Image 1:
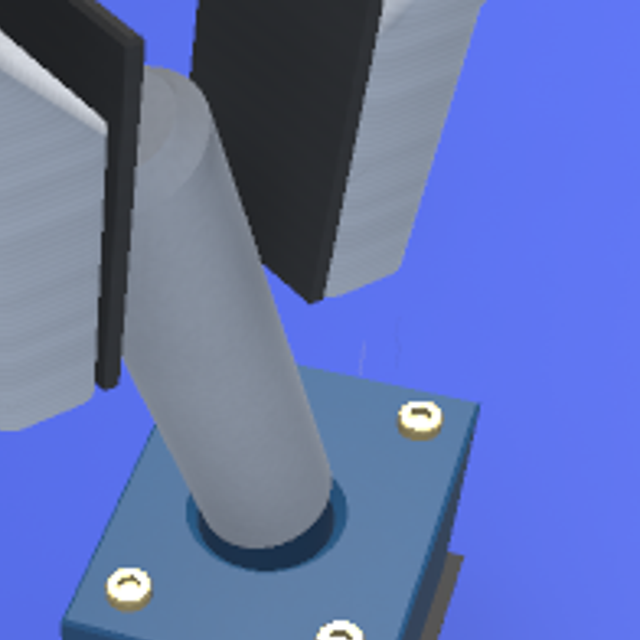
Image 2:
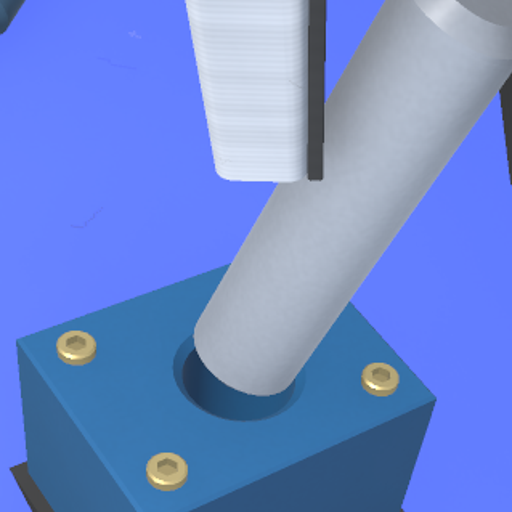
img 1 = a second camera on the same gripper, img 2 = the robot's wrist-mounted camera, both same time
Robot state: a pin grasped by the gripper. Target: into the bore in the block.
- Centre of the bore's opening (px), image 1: (266, 509)
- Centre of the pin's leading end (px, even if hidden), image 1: (268, 497)
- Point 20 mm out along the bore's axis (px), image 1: (275, 366)
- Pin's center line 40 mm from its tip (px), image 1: (166, 256)
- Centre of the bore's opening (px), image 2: (239, 370)
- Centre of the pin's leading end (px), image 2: (238, 361)
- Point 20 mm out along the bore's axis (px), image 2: (254, 250)
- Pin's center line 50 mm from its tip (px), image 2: (449, 35)
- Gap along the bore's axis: 1.7 mm
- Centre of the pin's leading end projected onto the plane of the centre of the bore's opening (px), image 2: (237, 370)
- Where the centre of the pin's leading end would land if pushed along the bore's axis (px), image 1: (268, 508)

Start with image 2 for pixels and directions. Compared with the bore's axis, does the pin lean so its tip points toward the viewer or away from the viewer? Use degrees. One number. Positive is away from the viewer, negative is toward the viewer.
-2

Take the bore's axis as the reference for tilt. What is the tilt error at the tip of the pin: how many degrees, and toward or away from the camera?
2° toward the camera

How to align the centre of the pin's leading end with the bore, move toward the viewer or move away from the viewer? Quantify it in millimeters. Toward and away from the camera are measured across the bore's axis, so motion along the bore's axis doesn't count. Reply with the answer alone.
Away, 0.1 mm
